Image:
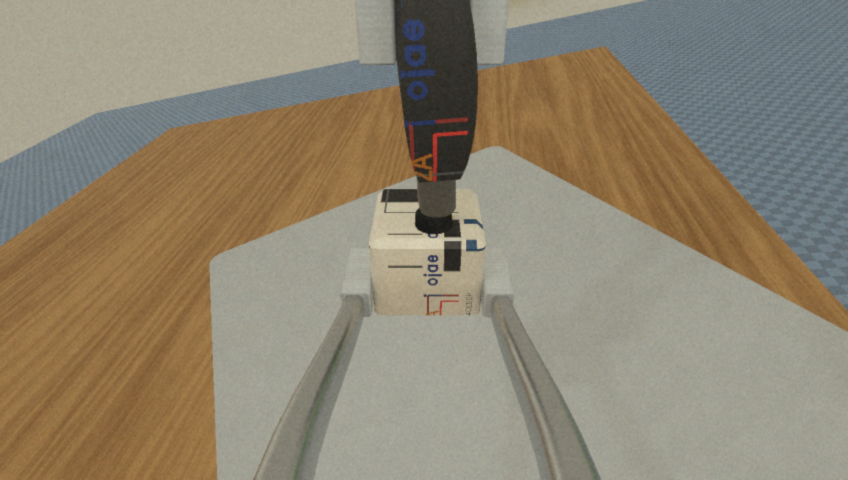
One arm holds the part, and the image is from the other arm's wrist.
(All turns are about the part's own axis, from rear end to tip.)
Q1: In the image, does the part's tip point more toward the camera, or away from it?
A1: away

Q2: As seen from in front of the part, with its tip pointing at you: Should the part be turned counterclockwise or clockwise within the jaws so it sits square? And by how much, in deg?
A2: counterclockwise, 5 degrees
